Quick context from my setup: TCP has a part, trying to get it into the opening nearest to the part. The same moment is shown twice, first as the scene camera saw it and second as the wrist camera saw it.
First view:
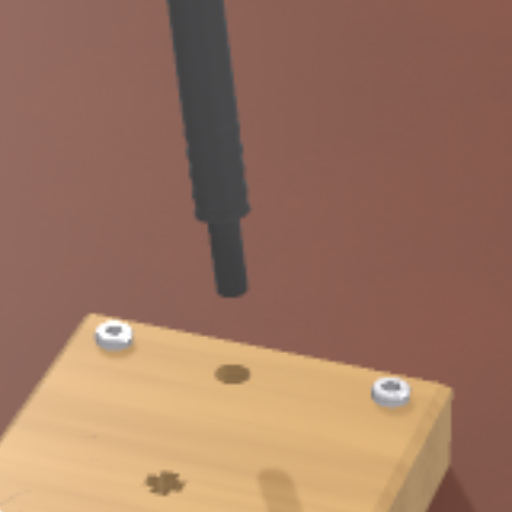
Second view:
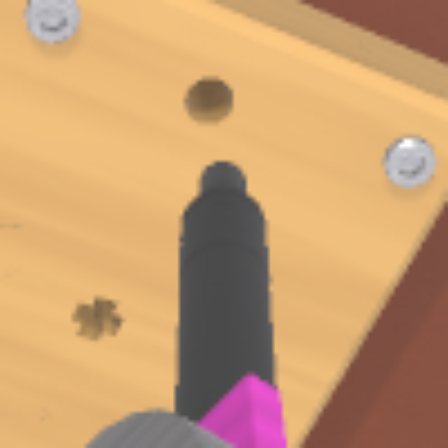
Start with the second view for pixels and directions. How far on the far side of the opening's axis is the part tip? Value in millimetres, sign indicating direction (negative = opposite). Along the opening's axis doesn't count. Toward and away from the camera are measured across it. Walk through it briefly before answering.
The second view: tip at (222, 182), opening at (209, 101)
The first view: tip at (232, 290), opening at (232, 374)
Let g be the gap along the axis, d the offset away from the second view's camera, and s the offset to the right in the second view
s ≈ -0.6 mm
In the second view it looks 6.2 mm out along the axis: 0.41 g + 0.91 d = 6.2
In the first view it looks 9.1 mm out along the axis: 0.83 g - 0.52 d + 0.2 s = 9.1
Solving: g = 12.0 mm, d = 1.4 mm
=> 1.4
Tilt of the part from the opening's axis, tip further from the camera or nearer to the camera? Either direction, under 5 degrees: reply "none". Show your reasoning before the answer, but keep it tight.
Tip at (222, 182)
30 mm back along its center line: (225, 344)
If it were straight, that would be at (275, 388)
The difference has a component of 52.7 px nearer to the camera
At about 13.29 px/mm, that's 52.7 / 13.29 = 4.0 mm
Its tail end leans asin(4.0 / 30) = 8° that way, so its tip points further from the camera
=> Further
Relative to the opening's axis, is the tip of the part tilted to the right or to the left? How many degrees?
Right, 5 degrees
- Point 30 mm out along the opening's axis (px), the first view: (234, 141)
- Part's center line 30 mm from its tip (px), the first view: (200, 40)
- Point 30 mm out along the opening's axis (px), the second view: (256, 278)
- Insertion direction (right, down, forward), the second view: [-0.08, -0.54, 0.84]
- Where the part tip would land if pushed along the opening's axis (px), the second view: (206, 118)
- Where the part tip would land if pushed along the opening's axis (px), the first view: (231, 381)
